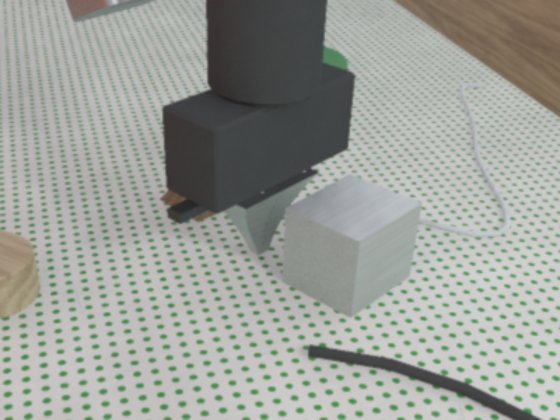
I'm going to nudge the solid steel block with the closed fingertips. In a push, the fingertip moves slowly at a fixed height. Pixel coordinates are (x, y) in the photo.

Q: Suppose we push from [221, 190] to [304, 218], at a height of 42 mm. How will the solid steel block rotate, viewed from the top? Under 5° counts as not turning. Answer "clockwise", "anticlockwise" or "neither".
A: anticlockwise
